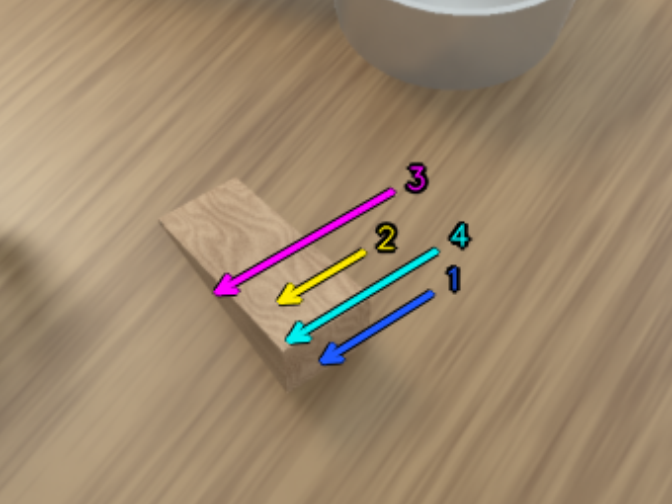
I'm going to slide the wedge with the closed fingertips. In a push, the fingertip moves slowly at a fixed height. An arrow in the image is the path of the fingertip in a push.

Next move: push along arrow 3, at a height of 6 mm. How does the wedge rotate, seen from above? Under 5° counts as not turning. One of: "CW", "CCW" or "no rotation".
CCW
